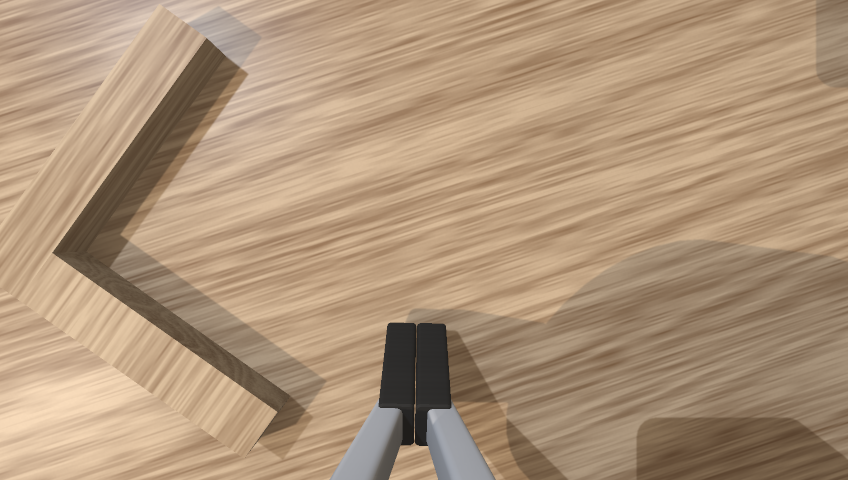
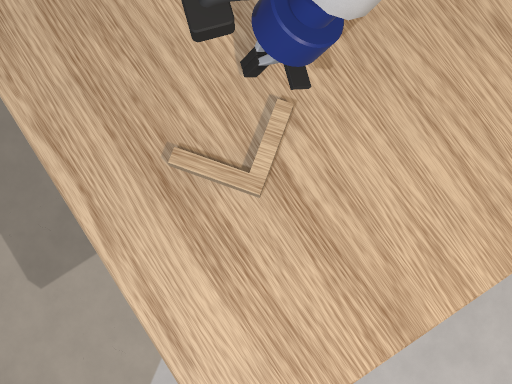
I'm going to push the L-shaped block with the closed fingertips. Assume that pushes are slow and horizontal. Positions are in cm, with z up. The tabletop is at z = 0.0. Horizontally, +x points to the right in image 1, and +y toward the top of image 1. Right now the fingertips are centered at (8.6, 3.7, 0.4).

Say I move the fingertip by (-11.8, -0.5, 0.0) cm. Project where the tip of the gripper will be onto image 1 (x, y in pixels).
(54, 358)

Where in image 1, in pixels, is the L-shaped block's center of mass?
(131, 245)

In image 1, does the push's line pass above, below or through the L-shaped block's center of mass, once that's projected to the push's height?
Below it

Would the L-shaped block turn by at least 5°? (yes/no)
yes

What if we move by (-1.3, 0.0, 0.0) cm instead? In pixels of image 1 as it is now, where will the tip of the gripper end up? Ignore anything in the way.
(375, 341)

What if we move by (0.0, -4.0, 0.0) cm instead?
(416, 461)

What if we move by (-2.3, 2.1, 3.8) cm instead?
(322, 291)

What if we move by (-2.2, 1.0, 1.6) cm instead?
(340, 319)
